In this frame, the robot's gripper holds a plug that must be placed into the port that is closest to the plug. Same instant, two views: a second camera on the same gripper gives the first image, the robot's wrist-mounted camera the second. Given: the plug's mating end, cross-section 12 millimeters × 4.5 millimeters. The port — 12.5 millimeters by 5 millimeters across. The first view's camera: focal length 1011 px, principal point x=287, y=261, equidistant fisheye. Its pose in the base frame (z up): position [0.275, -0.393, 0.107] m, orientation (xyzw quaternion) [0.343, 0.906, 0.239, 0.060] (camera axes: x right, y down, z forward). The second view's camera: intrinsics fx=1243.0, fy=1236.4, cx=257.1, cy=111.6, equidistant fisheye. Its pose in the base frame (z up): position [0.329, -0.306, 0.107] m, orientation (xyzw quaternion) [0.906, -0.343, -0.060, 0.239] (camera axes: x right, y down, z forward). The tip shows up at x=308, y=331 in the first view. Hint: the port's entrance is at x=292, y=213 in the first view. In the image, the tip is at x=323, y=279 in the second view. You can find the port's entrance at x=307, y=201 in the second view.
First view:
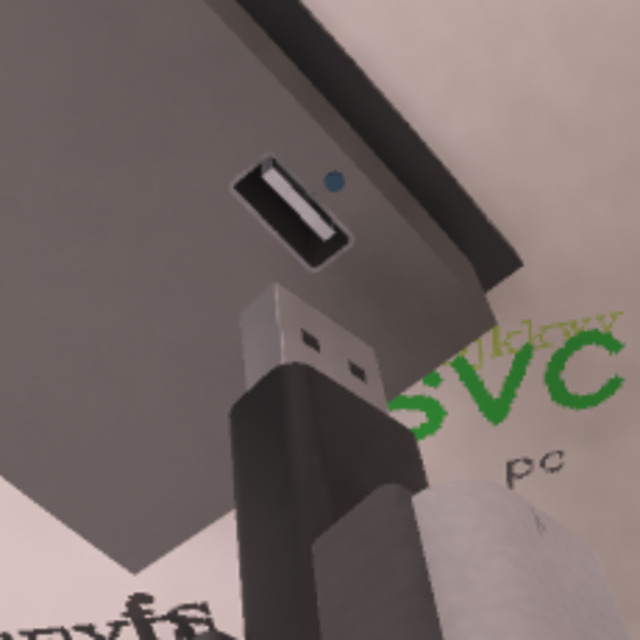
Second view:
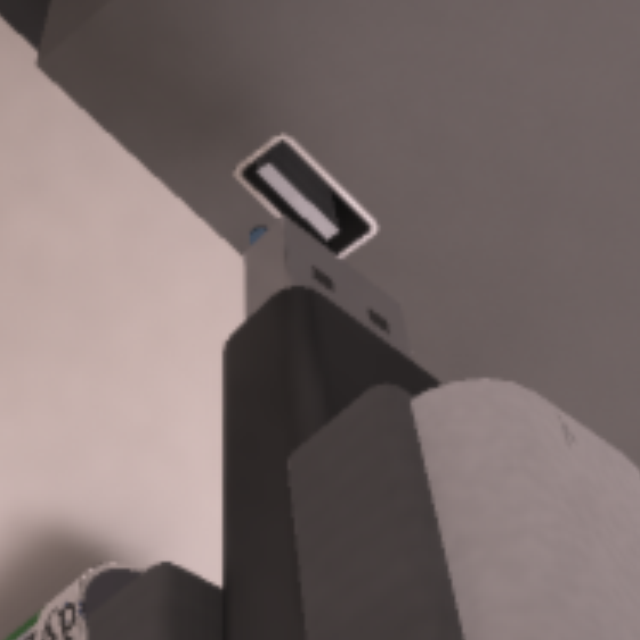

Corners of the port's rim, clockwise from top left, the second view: x=237, y=172, x=283, y=137, x=374, y=228, x=330, y=260
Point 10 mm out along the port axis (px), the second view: x=318, y=268
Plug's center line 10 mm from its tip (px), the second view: x=333, y=355
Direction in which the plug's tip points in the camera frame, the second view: [-0.02, -0.39, 0.92]
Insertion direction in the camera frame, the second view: [-0.06, -0.47, 0.88]
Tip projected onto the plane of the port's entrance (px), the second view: x=304, y=167
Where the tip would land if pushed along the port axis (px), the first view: x=296, y=244
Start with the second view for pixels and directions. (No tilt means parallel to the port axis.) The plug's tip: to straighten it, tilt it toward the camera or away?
Toward, by 6°.
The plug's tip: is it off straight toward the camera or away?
Away, by 6°.
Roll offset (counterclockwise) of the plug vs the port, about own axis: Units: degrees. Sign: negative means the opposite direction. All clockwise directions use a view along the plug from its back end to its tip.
8
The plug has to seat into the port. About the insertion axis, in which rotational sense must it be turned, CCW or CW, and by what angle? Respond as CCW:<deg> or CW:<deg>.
CW:8
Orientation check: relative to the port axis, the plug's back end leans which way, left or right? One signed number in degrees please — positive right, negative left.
-1
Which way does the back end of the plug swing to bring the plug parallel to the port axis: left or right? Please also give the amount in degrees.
1° right
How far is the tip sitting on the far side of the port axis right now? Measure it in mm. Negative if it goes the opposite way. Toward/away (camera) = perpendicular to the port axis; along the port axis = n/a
-3.4
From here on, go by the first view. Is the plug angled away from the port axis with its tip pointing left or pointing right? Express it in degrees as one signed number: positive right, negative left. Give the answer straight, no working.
-1
